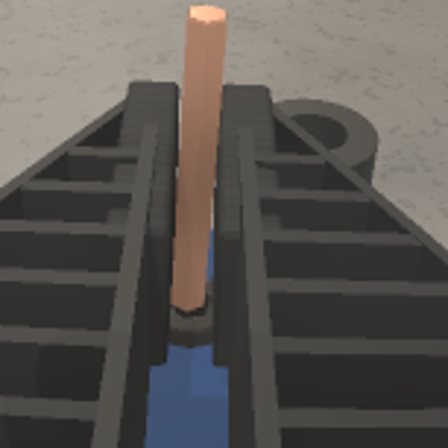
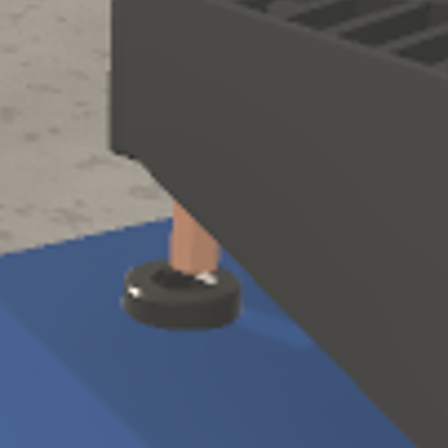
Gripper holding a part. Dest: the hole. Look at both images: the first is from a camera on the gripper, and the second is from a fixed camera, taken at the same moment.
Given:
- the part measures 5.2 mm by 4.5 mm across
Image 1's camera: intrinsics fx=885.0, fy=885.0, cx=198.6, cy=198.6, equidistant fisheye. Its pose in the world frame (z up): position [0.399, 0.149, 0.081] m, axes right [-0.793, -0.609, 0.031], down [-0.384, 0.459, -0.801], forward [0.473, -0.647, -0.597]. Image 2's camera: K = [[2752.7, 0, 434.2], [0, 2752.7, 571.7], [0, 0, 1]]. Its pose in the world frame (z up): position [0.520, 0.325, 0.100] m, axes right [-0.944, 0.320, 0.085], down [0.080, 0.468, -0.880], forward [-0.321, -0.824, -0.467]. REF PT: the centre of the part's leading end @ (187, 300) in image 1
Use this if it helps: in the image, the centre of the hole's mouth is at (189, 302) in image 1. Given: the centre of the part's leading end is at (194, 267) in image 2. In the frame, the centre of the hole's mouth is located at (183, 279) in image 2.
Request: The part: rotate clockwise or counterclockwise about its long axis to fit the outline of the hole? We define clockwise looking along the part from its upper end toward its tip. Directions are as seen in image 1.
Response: Clockwise
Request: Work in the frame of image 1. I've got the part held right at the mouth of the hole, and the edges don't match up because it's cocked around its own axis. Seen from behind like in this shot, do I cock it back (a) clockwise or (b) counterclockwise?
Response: a
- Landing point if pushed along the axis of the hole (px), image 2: (193, 284)
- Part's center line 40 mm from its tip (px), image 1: (205, 38)
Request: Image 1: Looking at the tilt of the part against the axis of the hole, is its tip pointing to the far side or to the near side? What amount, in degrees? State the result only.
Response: 0 degrees
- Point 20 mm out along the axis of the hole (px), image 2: (191, 87)
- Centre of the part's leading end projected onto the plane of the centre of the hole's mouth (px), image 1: (187, 309)
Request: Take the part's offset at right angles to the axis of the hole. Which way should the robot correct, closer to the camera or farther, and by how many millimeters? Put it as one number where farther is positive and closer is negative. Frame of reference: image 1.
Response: +2 mm
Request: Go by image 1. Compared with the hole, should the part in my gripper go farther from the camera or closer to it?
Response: It should go farther from the camera.
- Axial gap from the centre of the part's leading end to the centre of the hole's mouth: 0.2 cm
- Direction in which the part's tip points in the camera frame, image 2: [-0.10, 0.89, 0.45]
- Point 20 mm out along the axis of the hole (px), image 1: (193, 187)
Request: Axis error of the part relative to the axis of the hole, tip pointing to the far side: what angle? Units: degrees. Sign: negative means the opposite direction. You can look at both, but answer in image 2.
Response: -1
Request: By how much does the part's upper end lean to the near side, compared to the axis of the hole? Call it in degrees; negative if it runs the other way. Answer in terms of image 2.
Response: -1
